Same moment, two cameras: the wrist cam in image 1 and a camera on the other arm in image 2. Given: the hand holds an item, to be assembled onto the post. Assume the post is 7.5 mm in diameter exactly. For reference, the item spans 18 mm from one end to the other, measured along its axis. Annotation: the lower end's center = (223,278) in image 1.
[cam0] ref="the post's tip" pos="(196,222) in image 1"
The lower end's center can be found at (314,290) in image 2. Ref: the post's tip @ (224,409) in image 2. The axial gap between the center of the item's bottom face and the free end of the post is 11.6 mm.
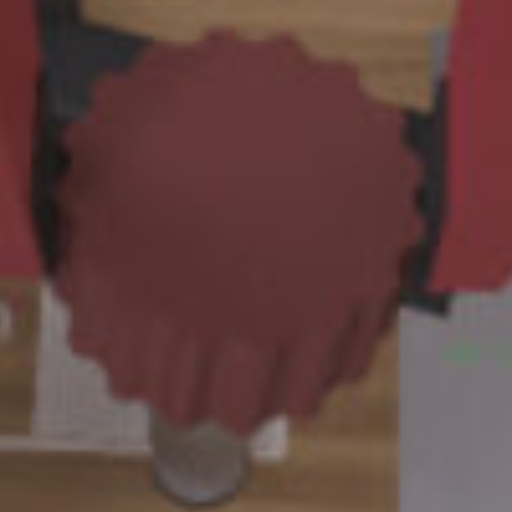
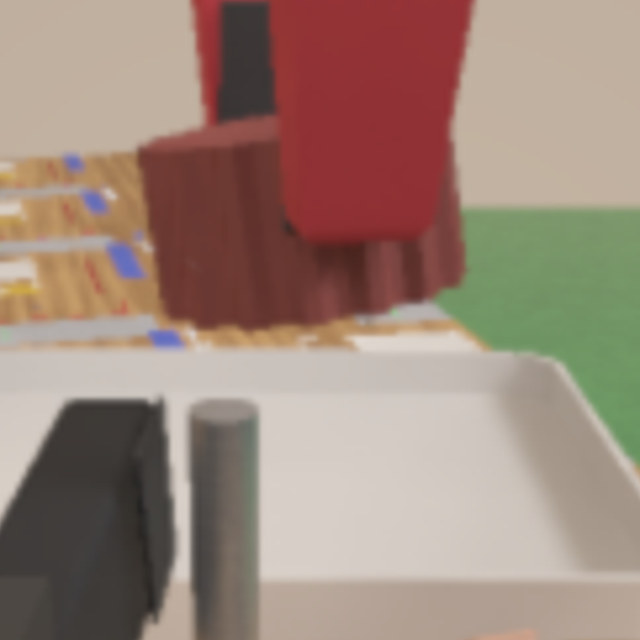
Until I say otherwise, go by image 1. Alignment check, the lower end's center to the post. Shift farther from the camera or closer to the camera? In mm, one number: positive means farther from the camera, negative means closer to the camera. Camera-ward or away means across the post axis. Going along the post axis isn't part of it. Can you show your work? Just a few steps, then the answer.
Image 1: lower end at (223,278), post at (196,222)
Image 2: lower end at (314,290), post at (224,409)
Let g be the gap along the axis, d the offset away from image 1's camera, and s the offset to the right in image 1
s ≈ 2.7 mm
In image 1 it looks -5.3 mm out along the axis: 0.37 g + 0.93 d - 0.02 s = -5.3
In image 2 it looks 12.6 mm out along the axis: 0.94 g - 0.08 d + 0.33 s = 12.6
Solving: g = 11.6 mm, d = -10.2 mm
Answer: 10.2
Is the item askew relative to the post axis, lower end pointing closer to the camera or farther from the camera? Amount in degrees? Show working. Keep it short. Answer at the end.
If it were straight, the item would be seen about 20° from end-on
It's seen about 28° from end-on
Its top leans 28 - 20 = 8° farther from the camera, so its lower end points closer to the camera
Answer: closer, 8°
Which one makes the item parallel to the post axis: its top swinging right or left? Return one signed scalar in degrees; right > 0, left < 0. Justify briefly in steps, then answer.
Lower end at (223,278)
10 mm back along its center line: (233,226)
If it were straight, that would be at (224,239)
The difference has a component of 9.0 px right
At about 11.28 px/mm, that's 9.0 / 11.28 = 0.8 mm
Its top leans asin(0.8 / 10) = 5° that way, so its lower end points left
Answer: -5
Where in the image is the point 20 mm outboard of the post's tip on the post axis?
(194,141)
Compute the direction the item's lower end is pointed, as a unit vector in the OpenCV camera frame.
[0.00, 0.48, 0.88]
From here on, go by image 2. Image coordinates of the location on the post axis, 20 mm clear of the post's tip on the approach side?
(224,221)
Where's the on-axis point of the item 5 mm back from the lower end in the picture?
(308,243)
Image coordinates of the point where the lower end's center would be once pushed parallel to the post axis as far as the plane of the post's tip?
(311,393)
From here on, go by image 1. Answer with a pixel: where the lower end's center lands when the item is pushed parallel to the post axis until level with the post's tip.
(223,319)
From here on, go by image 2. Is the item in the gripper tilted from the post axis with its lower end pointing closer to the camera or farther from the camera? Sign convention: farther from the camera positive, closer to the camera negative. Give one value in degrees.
-2
